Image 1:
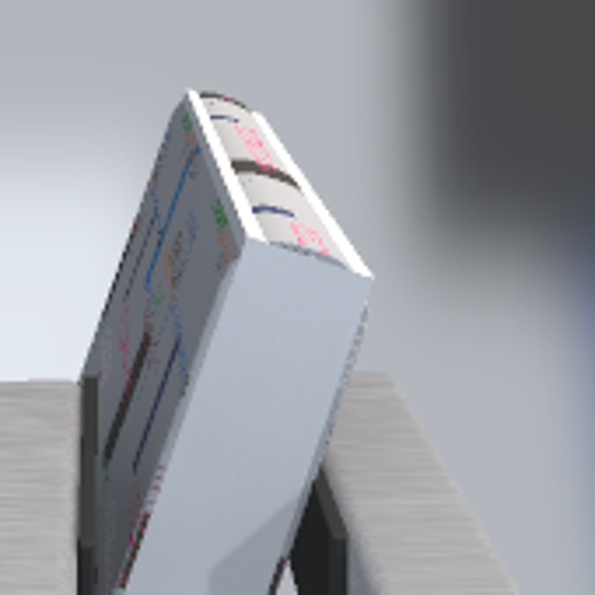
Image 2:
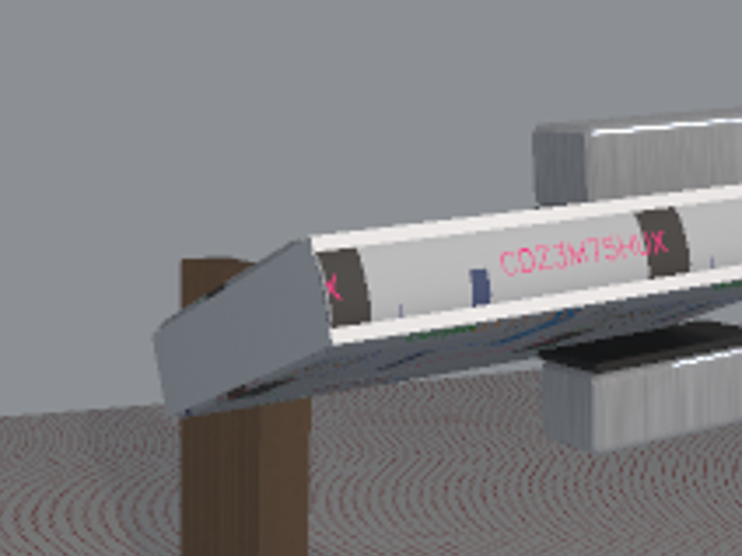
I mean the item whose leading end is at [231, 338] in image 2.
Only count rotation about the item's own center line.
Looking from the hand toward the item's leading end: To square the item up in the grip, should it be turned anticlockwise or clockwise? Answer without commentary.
anticlockwise
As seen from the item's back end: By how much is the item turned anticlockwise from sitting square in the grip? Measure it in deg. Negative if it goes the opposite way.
-19.4
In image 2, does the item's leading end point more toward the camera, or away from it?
toward
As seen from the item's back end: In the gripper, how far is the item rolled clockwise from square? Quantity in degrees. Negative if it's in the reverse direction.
19.4
